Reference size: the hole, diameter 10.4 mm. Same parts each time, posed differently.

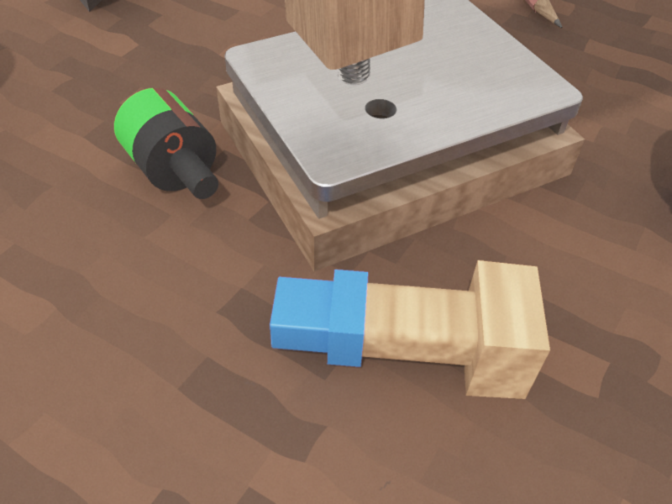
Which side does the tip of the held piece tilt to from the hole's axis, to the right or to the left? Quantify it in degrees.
4 degrees right
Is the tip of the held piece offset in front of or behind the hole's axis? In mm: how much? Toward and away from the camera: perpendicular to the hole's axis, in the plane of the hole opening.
4.4 mm in front
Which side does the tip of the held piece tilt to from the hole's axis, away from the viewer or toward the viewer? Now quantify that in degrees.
2 degrees away
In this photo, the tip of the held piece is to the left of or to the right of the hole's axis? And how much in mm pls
9.1 mm left

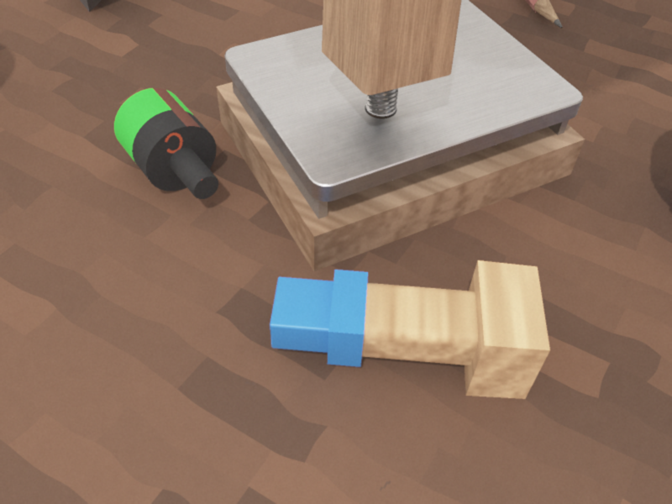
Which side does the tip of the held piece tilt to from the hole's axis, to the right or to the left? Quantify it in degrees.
0 degrees
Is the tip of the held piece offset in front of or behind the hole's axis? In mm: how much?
2.7 mm in front
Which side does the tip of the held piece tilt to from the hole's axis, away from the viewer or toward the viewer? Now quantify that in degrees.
5 degrees toward

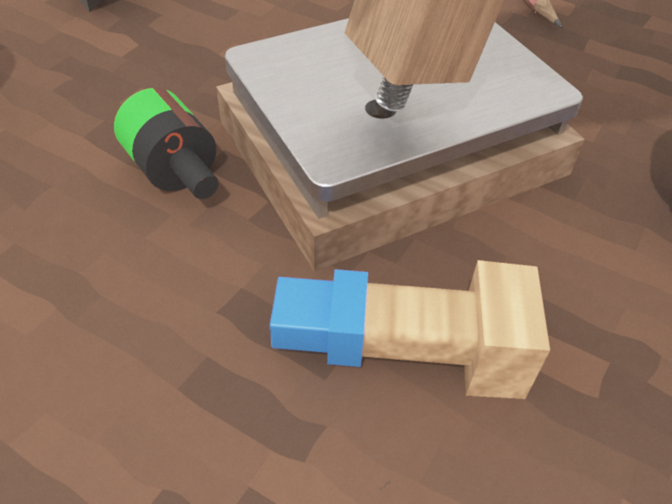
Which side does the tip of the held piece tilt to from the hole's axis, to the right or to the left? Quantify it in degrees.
13 degrees left
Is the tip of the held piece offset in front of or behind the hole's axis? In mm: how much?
3.1 mm in front
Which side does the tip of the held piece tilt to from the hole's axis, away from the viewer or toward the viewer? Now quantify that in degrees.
8 degrees toward
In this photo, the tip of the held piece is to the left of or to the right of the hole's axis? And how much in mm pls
2.7 mm right

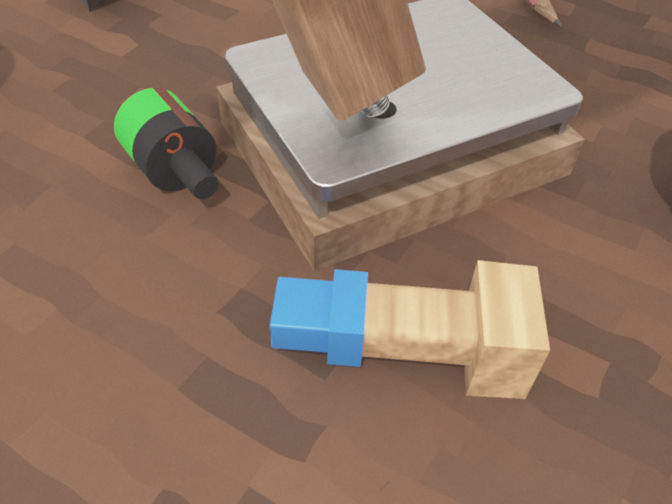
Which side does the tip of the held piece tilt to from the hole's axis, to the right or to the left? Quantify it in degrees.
18 degrees right
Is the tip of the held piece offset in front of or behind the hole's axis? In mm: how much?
1.1 mm in front
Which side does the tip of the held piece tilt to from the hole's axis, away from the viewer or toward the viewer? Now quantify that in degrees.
11 degrees away
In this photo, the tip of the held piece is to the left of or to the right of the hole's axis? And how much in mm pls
2.0 mm left

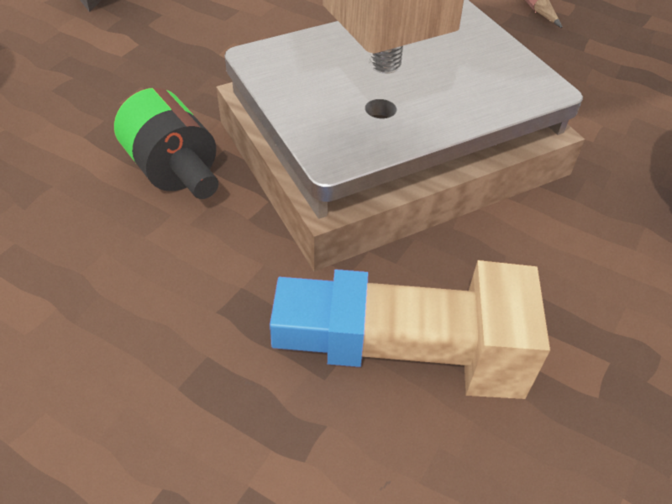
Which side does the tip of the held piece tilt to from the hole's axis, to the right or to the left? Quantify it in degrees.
0 degrees
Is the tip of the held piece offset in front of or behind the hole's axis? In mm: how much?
0.0 mm
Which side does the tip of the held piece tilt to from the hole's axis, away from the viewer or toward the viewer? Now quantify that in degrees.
0 degrees
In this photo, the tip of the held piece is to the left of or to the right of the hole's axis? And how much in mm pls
0.0 mm

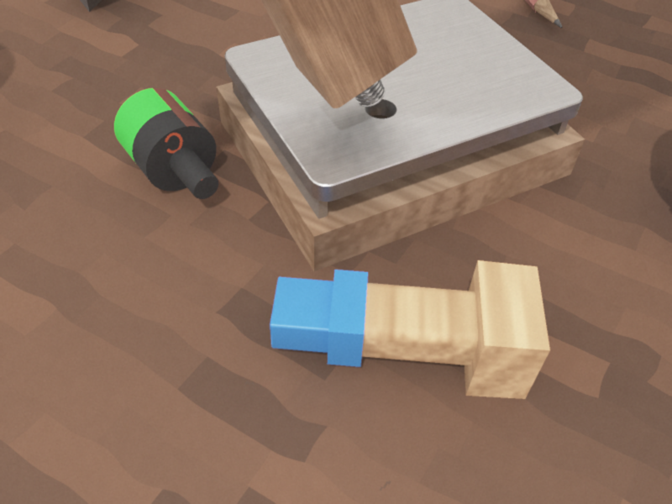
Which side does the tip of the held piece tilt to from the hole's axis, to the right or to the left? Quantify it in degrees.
22 degrees right
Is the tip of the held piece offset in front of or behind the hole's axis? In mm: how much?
1.0 mm behind
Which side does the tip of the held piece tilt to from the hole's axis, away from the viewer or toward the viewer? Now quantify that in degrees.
9 degrees away
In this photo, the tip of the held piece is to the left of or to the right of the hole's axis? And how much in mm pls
3.5 mm left

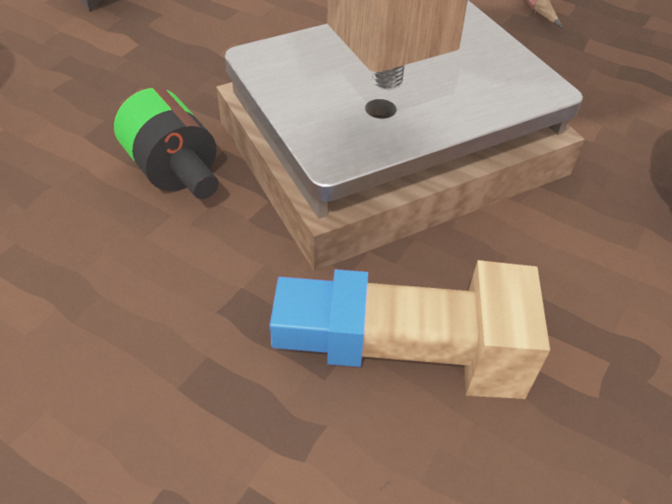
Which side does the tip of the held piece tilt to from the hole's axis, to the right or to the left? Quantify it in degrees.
0 degrees
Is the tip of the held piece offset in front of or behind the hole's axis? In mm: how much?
1.0 mm behind
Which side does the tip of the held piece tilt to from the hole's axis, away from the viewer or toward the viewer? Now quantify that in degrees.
0 degrees
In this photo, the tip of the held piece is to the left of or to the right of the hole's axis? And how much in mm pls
1.1 mm right

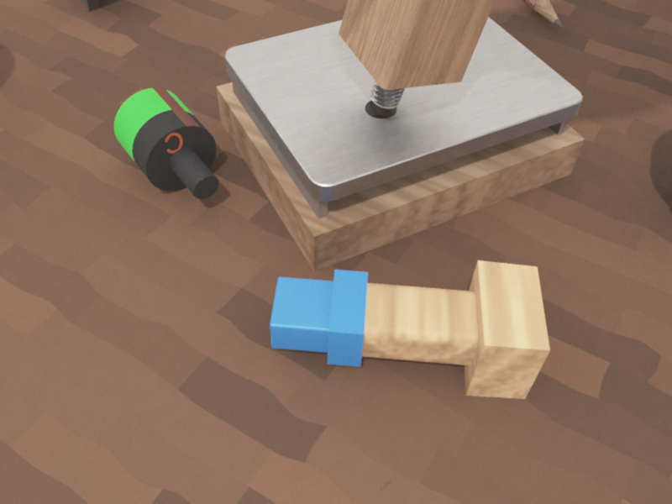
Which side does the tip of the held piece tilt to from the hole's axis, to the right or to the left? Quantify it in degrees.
12 degrees left
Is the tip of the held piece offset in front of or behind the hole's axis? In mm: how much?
1.4 mm behind
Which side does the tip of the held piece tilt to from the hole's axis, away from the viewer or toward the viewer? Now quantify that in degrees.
3 degrees toward
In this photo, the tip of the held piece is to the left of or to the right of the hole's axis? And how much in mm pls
0.9 mm right
